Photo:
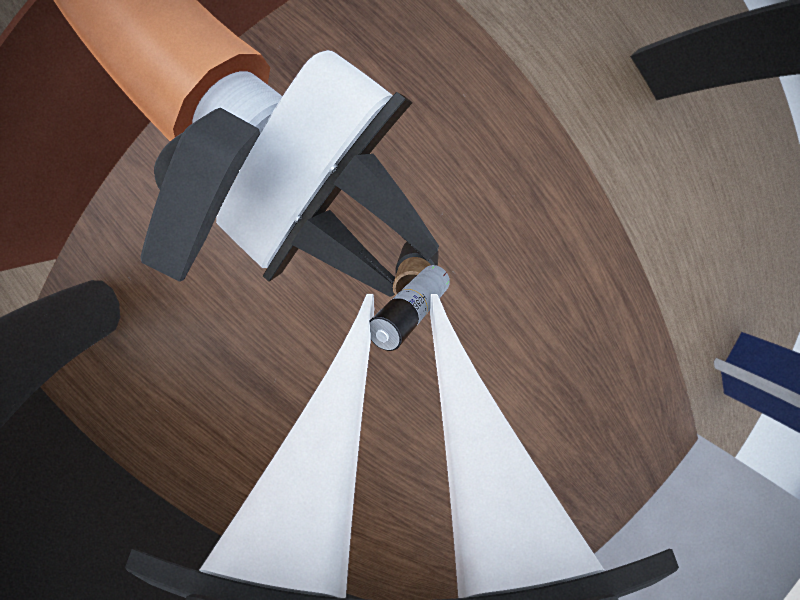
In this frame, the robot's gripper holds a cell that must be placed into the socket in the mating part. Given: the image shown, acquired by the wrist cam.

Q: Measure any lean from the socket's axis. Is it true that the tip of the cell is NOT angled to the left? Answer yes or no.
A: yes
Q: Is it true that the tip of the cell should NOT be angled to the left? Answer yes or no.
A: no
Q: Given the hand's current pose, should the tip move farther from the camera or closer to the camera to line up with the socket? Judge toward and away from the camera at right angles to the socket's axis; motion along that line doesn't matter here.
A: farther
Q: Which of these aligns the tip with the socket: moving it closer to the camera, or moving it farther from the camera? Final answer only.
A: farther
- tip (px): [435, 279]
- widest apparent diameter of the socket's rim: 33 px
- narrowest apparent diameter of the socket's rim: 29 px
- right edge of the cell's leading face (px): [449, 283]
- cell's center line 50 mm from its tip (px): [383, 334]
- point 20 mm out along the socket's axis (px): [407, 311]
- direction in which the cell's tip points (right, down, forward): [0.45, -0.46, 0.77]
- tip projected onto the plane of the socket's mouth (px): [435, 275]
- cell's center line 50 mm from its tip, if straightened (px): [428, 344]
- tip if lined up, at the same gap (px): [411, 292]
